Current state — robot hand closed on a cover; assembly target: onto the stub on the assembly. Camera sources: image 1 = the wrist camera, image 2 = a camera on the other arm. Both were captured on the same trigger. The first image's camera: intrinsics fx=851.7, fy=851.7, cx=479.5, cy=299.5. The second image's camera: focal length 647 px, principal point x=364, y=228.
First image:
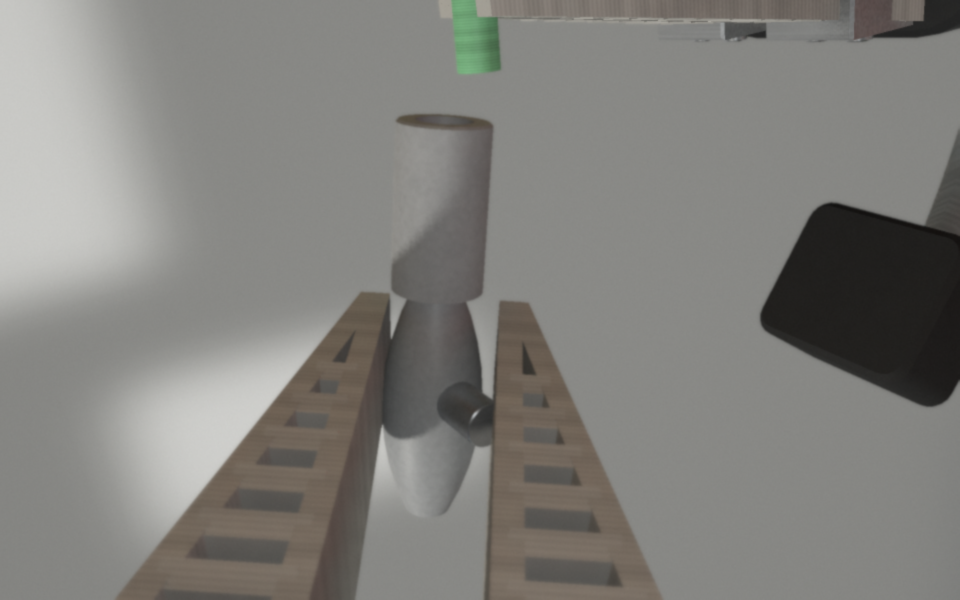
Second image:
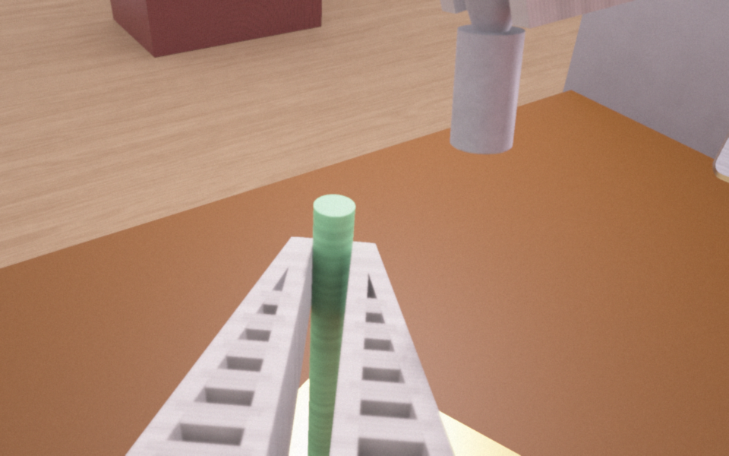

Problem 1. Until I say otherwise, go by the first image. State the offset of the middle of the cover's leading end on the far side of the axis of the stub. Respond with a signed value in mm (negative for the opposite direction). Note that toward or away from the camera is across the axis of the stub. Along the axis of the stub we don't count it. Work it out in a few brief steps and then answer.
The first image: leading end at x=444, y=120, stub at x=479, y=71
The second image: leading end at x=480, y=144, stub at x=334, y=205
Let g be the gap along the axis, d the offset away from the first image's camera, and s the offset to the right in the first image
s ≈ -4.9 mm
In the first image it looks 5.0 mm out along the axis: 1.0 g - 0.09 d = 5.0
In the second image it looks 25.5 mm across the axis (right is positive): -0.88 d + 0.47 s = 25.5
Solving: g = 2.2 mm, d = -31.6 mm
So: -31.6
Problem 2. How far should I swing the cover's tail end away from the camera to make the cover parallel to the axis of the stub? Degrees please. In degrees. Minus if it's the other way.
1
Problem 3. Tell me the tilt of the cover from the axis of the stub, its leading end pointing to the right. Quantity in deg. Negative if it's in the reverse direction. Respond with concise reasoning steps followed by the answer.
Leading end at x=444, y=120
30 mm back along its center line: x=433, y=366
If it were straight, that would be at x=467, y=364
The difference has a component of 34.0 px to the left
At about 8.1 px/mm, that's 34.0 / 8.1 = 4.2 mm
Its tail end leans asin(4.2 / 30) = 8° that way, so its leading end points to the right
So: 8
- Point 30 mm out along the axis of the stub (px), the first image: x=494, y=266
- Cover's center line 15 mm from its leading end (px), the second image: x=488, y=59
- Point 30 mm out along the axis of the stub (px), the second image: x=343, y=5
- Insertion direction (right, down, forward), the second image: [-0.07, 0.83, 0.55]
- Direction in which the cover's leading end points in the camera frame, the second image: [-0.01, 0.90, 0.45]
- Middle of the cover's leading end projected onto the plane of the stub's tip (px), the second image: x=478, y=155
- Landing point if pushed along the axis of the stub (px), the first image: x=442, y=99
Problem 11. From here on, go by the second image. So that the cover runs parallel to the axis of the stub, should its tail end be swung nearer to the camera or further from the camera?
Nearer
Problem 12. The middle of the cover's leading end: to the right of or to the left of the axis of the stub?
Right
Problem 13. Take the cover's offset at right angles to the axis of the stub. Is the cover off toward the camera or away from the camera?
away from the camera
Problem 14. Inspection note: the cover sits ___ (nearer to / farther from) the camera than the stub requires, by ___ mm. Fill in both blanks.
Farther from, 22.6 mm
